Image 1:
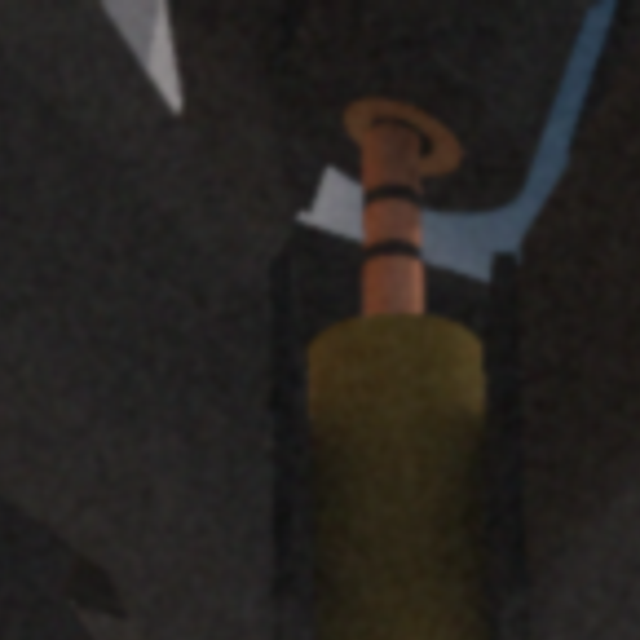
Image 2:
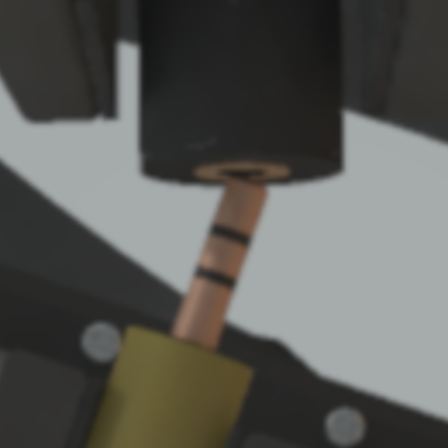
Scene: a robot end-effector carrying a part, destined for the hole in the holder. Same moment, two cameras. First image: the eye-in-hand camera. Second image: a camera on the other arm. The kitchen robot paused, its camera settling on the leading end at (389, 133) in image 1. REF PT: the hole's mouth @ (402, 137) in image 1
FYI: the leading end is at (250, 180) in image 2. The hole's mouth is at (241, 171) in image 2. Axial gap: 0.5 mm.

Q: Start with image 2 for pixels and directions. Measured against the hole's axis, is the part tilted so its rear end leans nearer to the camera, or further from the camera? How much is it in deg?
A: 0 degrees
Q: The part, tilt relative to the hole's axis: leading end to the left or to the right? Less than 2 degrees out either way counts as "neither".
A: Right
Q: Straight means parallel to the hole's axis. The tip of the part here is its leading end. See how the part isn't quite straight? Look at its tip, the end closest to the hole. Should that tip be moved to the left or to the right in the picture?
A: Left
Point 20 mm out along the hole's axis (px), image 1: (294, 434)
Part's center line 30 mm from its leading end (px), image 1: (401, 611)
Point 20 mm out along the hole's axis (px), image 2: (245, 429)
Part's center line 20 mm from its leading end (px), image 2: (165, 421)
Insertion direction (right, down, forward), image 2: [-0.02, -1.00, 0.03]
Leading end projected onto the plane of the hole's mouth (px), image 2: (249, 173)
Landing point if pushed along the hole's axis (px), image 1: (392, 125)
